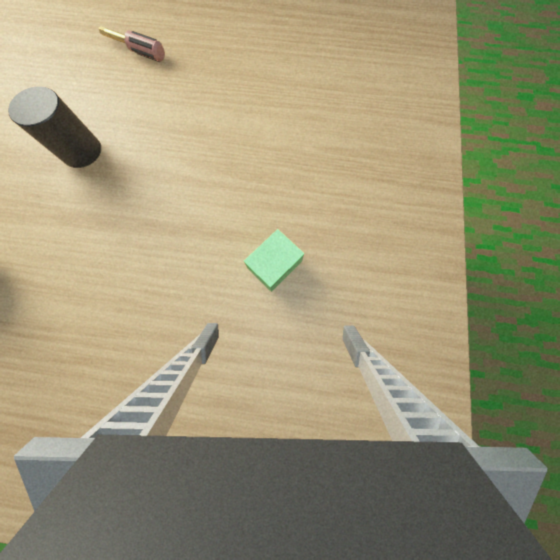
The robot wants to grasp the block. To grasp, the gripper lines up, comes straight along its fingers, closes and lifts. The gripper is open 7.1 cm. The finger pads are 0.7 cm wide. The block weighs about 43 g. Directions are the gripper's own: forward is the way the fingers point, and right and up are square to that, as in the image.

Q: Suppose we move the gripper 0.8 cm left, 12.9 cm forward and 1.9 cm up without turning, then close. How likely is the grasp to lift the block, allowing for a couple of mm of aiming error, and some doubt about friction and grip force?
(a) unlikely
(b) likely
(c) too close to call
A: b

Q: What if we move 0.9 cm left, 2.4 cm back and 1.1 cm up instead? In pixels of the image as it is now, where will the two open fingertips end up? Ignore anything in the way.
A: [185, 334] and [338, 336]
